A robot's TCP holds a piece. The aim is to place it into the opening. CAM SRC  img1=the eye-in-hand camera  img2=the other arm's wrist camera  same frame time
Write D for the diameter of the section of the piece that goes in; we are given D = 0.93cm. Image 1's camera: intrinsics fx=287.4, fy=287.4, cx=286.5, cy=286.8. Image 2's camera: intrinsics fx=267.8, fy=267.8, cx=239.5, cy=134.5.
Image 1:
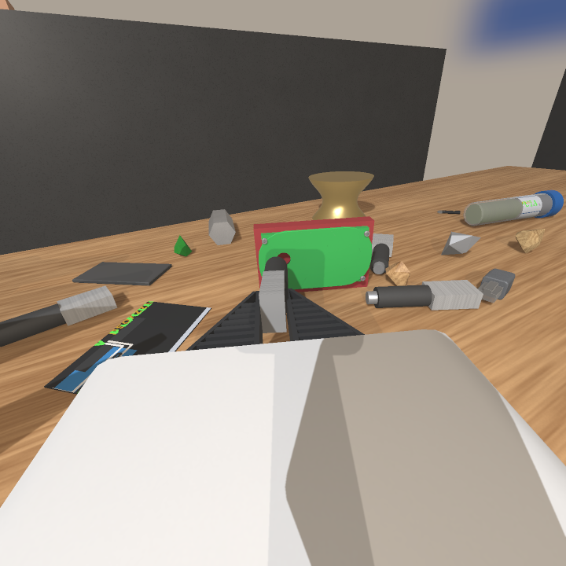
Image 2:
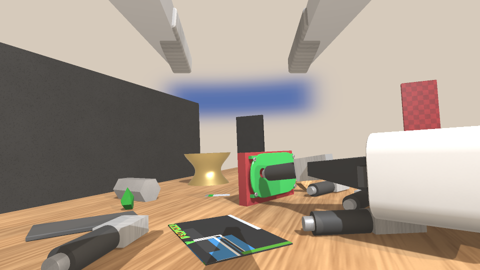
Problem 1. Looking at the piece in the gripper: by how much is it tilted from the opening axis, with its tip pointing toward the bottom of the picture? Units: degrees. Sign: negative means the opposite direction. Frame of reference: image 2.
7
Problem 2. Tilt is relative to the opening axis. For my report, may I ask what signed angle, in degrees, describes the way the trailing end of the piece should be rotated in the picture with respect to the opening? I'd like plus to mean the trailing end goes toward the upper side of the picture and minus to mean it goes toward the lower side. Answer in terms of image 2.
-7°
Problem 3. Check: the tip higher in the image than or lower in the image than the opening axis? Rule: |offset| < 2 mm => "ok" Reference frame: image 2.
ok
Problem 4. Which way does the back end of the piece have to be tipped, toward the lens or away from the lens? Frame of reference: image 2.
Away from the lens
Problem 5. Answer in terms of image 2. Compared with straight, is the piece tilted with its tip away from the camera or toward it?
It's tilted with its tip away from the camera.
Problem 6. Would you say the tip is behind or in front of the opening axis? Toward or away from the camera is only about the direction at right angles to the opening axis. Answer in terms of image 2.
In front
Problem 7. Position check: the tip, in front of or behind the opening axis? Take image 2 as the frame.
In front
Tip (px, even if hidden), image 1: [276, 264]
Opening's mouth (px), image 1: [283, 259]
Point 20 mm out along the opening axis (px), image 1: [285, 271]
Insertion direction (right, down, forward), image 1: [-0.08, -0.49, 0.87]
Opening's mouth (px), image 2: [262, 172]
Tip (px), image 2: [265, 173]
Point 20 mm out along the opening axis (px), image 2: [278, 173]
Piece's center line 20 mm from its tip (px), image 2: [280, 171]
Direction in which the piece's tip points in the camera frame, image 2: [-0.66, 0.19, 0.73]
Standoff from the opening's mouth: 7.5 mm
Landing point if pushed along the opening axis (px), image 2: [259, 173]
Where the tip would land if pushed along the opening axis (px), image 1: [275, 260]
